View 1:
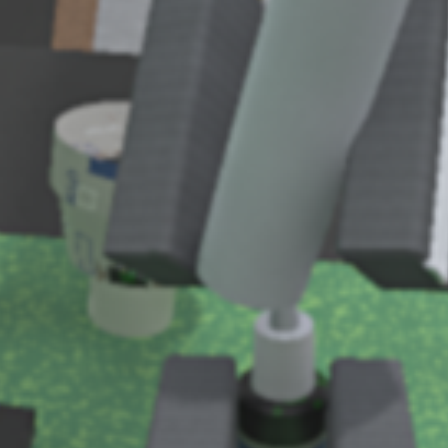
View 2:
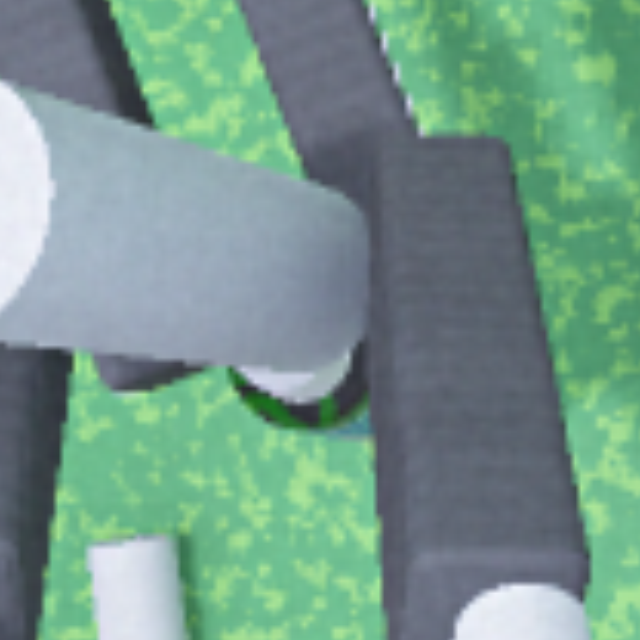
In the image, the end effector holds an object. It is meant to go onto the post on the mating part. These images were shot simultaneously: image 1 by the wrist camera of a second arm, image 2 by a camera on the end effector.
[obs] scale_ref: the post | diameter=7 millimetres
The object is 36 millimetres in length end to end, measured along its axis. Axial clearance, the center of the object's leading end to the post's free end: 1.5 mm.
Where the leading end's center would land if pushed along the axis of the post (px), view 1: (251, 291)
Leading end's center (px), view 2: (299, 278)

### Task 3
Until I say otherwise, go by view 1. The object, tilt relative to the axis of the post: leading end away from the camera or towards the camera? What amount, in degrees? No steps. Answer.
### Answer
Away, 5°

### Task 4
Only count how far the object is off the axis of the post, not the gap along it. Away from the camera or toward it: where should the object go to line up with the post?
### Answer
Away from it

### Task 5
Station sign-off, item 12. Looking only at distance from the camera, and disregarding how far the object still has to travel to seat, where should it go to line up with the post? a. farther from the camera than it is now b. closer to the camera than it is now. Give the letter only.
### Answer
a
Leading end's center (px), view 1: (251, 278)

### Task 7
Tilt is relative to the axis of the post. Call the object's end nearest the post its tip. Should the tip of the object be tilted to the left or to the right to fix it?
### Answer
The tip should be tilted to the right.

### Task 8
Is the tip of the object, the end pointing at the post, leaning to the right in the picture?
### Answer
No
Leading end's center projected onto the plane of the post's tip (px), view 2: (303, 281)
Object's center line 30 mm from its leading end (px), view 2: (22, 218)
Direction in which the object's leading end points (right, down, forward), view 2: [0.44, 0.06, 0.90]
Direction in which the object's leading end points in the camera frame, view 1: [-0.27, 0.70, 0.66]
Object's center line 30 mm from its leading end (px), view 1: (336, 5)
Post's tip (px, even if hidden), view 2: (263, 334)
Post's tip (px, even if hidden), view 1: (284, 281)
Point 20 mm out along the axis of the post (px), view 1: (289, 100)
